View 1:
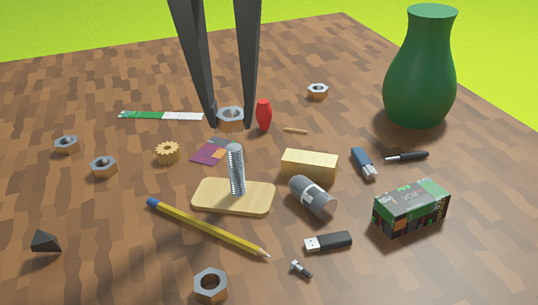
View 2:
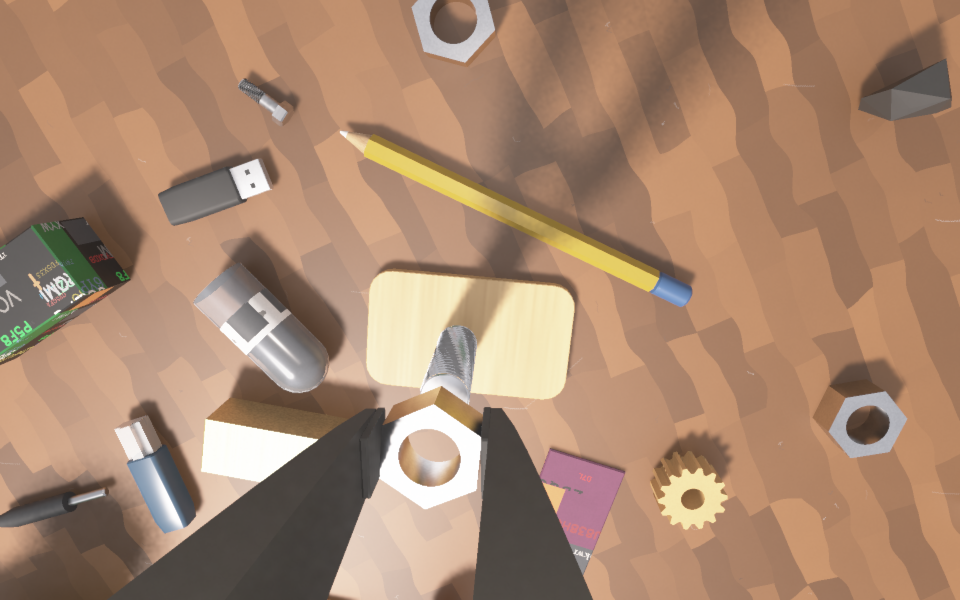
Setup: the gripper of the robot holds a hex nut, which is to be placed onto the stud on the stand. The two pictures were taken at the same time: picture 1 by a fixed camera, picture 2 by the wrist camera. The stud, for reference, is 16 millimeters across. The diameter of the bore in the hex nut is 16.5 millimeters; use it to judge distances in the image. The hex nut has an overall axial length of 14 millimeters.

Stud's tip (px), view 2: (444, 397)
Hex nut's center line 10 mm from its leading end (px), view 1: (231, 116)
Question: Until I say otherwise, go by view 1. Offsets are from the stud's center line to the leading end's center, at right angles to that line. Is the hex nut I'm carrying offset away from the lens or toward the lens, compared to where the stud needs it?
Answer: It's offset away from the lens.
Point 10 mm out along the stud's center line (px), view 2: (441, 410)
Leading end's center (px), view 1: (232, 125)
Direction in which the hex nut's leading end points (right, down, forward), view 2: [0.08, -0.23, 0.97]
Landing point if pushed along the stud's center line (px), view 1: (234, 145)
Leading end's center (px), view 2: (437, 435)
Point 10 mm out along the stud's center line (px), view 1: (232, 138)
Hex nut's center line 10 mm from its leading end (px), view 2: (431, 451)
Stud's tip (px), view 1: (233, 147)
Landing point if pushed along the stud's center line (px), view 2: (444, 403)
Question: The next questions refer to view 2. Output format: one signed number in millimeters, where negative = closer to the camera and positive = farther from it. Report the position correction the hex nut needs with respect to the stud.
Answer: -2.1
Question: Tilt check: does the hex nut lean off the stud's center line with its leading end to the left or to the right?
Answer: Right
